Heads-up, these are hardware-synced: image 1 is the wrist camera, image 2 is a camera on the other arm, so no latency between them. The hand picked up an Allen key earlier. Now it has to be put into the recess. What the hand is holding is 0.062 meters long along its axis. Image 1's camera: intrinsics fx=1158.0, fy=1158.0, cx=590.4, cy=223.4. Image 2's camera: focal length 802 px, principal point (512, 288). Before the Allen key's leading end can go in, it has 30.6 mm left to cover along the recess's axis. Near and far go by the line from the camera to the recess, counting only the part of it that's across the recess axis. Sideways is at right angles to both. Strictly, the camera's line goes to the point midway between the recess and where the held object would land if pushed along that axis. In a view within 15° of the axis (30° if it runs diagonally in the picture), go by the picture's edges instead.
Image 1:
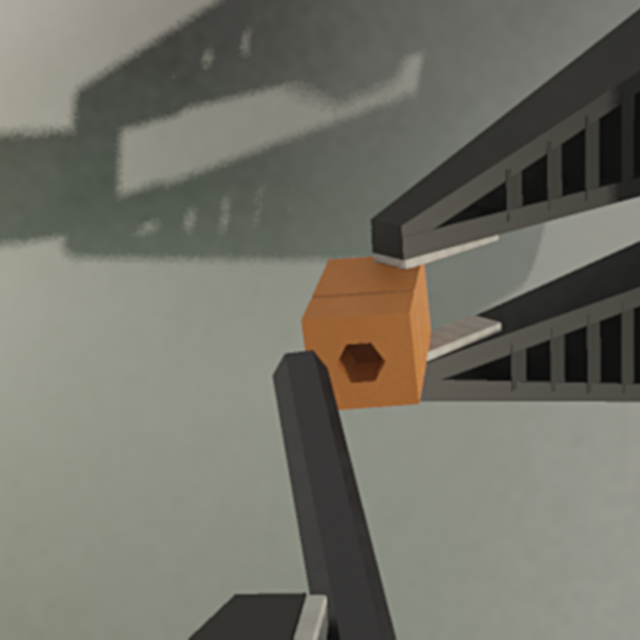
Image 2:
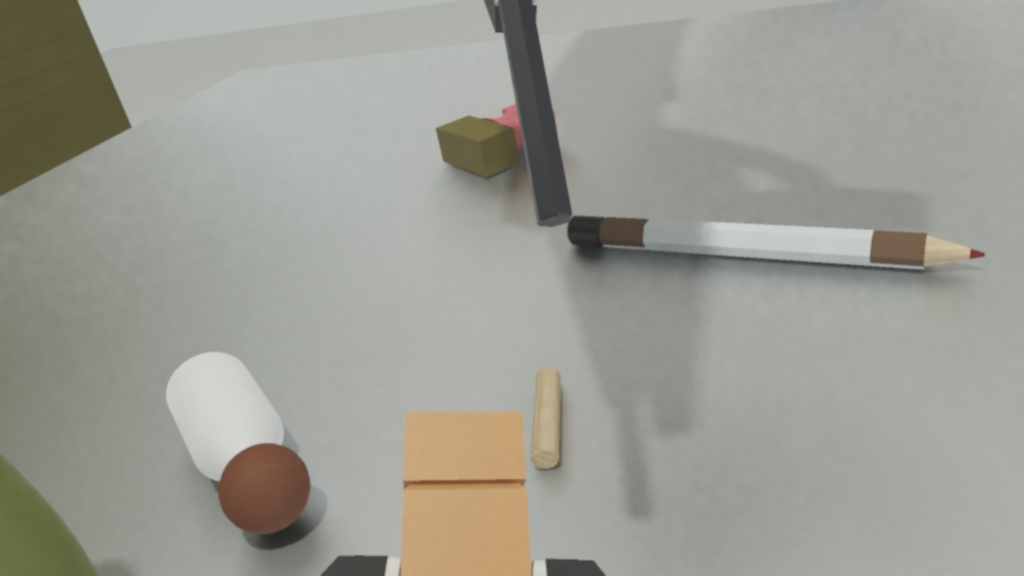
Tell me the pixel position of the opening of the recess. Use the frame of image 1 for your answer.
(360, 363)

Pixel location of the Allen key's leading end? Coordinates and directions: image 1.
(299, 370)

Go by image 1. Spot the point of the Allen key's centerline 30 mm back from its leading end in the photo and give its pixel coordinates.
(343, 573)

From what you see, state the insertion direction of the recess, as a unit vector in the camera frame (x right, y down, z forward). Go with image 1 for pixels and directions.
[-0.06, -0.30, 0.95]

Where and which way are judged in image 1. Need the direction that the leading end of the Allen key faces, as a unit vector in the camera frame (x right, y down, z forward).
[-0.32, -0.41, 0.85]

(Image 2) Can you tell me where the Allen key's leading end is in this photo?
(555, 221)

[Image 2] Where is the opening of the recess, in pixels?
(461, 433)

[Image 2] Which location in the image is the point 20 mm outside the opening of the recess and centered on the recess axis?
(459, 284)

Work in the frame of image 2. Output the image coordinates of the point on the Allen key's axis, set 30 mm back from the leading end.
(519, 29)

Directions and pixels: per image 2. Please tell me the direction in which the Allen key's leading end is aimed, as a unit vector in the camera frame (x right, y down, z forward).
[0.16, 0.96, -0.25]

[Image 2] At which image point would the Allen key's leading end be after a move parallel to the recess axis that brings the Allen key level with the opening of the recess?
(573, 435)

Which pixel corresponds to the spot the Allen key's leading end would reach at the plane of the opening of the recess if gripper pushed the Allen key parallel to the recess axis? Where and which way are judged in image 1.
(343, 265)

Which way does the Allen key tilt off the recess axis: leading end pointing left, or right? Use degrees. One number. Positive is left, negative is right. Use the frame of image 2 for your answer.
-6

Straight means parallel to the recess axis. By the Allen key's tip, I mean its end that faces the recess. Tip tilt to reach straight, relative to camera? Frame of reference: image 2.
16° toward the camera.

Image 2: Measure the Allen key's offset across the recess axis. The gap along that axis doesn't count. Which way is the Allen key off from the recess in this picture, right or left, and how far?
Right, 13.0 mm

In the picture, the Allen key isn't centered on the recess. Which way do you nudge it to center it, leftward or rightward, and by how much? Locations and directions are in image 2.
Leftward, 13.0 mm

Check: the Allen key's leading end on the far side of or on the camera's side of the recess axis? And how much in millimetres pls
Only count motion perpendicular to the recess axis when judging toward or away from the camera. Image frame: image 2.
Far side, 2.4 mm

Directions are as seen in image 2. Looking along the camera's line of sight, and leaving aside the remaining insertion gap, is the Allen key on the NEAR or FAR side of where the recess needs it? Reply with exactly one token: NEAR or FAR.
FAR

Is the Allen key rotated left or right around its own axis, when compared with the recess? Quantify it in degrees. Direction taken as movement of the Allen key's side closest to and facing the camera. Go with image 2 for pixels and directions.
Left, 4°

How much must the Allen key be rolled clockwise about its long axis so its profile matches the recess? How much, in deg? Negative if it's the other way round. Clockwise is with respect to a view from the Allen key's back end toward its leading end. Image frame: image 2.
-4

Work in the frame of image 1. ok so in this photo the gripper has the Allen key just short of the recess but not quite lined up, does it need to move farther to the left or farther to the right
farther to the right

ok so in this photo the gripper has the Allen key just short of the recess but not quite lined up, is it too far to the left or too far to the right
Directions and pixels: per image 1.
too far to the left
